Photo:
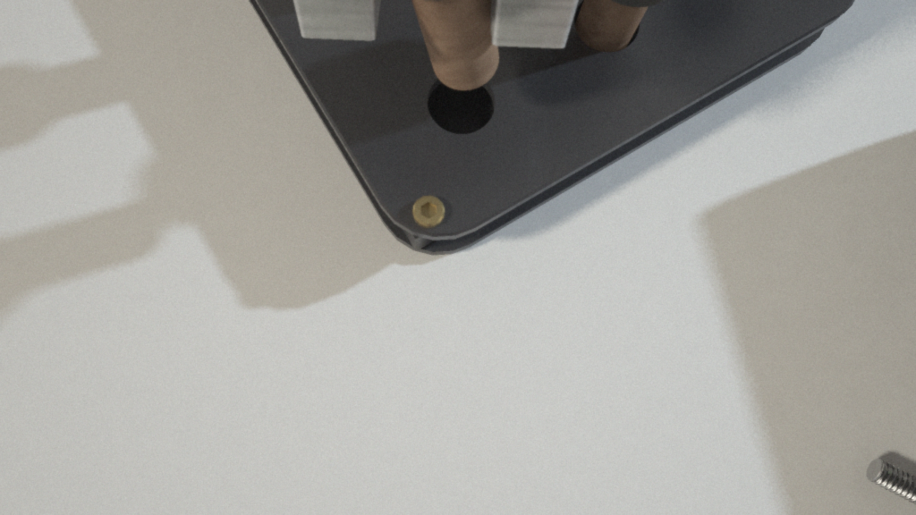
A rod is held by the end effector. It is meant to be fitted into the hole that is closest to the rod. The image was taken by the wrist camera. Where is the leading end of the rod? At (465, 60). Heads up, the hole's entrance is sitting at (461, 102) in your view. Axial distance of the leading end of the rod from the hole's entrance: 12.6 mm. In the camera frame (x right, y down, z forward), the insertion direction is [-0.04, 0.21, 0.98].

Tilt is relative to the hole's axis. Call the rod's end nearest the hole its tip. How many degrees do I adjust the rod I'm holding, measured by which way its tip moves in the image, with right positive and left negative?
-9°

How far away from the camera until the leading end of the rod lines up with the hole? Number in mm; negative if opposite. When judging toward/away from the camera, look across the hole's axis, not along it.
-0.7

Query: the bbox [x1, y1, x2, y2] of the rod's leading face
[436, 33, 495, 88]

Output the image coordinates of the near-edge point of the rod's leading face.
(462, 88)

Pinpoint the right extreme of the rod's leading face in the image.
(495, 62)

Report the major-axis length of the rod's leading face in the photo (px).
60 px

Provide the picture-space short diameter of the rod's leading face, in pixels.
54 px

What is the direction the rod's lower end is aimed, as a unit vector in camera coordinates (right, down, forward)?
[0.11, 0.21, 0.97]

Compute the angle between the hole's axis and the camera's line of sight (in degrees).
24°

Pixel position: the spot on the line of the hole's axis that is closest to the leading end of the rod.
(465, 65)

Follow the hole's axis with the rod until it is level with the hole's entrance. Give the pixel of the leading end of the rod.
(461, 97)

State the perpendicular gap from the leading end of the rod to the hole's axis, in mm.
0.7 mm
